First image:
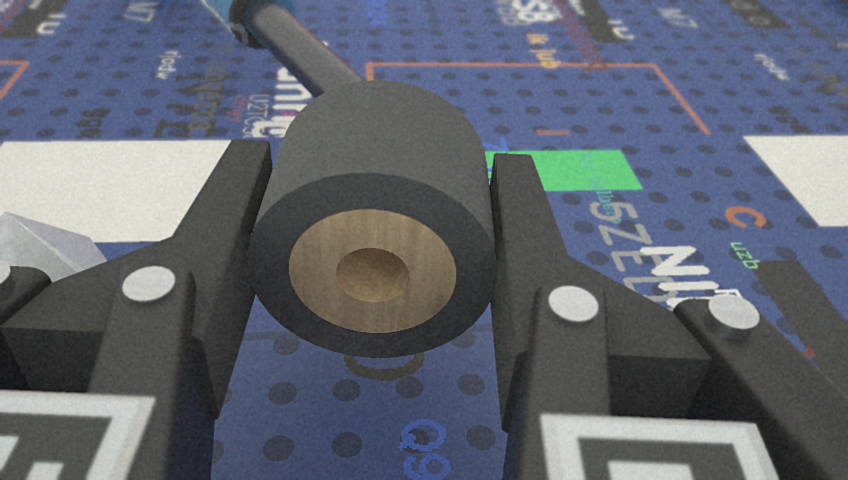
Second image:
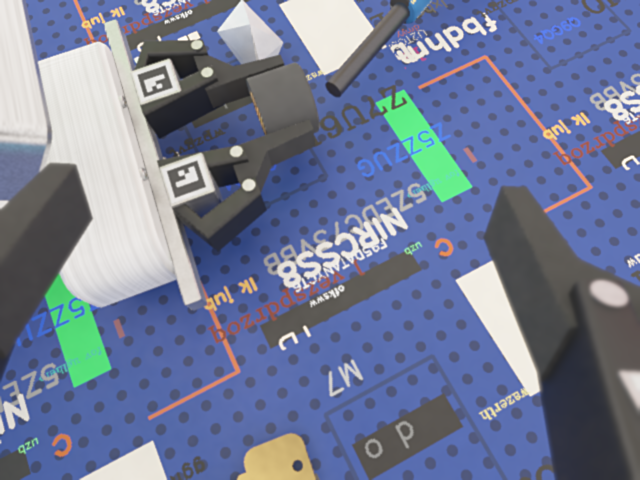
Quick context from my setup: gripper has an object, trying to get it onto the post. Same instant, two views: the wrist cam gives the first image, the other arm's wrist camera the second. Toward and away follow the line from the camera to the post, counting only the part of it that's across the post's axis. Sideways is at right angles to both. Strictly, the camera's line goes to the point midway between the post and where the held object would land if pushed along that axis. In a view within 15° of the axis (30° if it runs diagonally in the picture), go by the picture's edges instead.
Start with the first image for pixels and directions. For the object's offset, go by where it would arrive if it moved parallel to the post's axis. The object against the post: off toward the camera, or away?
toward the camera
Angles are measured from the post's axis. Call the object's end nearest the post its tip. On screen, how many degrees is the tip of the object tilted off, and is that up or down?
25.1°, up
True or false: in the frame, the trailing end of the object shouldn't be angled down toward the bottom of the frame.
True
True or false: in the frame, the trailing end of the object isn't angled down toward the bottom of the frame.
False
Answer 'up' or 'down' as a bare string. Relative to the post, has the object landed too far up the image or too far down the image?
down
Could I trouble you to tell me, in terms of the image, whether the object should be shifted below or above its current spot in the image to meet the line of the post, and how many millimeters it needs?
Above, 4 mm
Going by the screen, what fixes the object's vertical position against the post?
Bring it higher
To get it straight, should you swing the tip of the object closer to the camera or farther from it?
closer
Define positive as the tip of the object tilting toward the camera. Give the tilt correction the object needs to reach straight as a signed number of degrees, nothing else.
20.7
